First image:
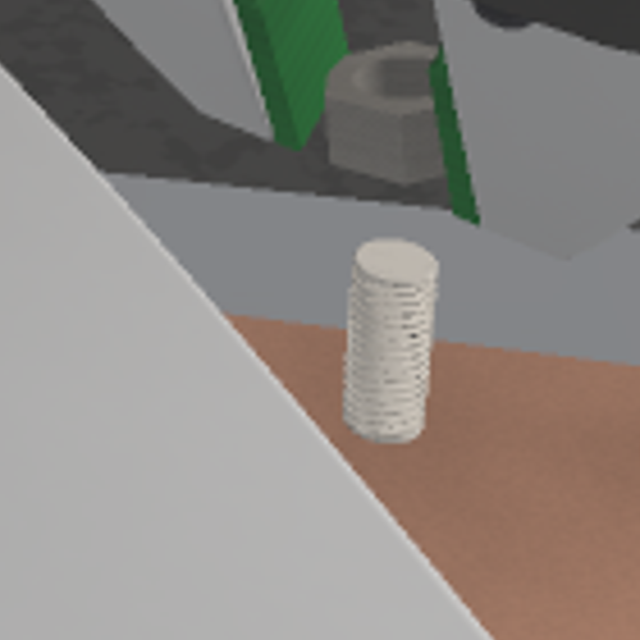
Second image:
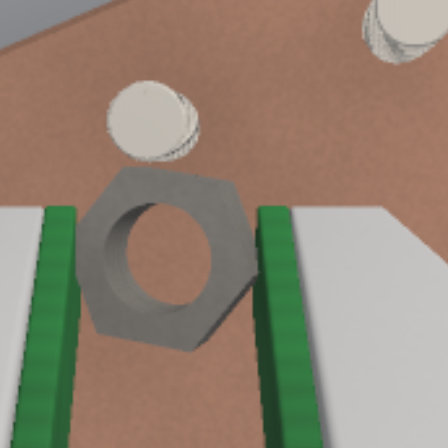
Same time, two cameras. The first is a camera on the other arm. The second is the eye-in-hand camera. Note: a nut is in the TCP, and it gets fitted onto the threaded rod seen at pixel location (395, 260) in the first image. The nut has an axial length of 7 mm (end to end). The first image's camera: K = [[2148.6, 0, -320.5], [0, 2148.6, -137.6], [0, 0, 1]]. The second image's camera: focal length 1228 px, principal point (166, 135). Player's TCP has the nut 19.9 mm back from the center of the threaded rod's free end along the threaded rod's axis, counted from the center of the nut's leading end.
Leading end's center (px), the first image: (409, 147)
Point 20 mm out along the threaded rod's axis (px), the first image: (410, 78)
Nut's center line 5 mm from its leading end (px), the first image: (405, 95)
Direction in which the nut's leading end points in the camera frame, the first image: [0.17, 0.94, 0.31]
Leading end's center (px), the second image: (176, 252)
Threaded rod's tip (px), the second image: (146, 121)
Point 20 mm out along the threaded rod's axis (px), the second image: (118, 112)
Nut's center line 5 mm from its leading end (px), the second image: (162, 257)
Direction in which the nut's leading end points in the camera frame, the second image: [0.23, 0.02, 0.97]
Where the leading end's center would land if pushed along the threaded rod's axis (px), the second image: (195, 237)
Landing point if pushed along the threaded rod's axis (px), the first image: (393, 334)
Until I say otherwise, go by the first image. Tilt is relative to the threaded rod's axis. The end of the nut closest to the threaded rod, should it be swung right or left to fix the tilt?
It should be swung left.
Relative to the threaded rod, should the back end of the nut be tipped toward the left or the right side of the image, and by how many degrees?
Toward the right side, 7 degrees
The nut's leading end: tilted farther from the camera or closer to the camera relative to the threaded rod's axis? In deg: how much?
Closer, 3 deg
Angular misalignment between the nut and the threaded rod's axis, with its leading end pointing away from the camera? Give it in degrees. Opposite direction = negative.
-3
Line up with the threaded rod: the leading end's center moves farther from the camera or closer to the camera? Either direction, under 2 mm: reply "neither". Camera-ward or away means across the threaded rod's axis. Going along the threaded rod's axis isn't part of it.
Farther
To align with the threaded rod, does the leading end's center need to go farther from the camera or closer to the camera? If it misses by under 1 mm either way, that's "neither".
Farther
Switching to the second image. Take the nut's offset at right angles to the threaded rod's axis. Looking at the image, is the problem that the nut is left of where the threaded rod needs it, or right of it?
It's right of it.
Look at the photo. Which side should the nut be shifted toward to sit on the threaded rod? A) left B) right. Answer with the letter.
A
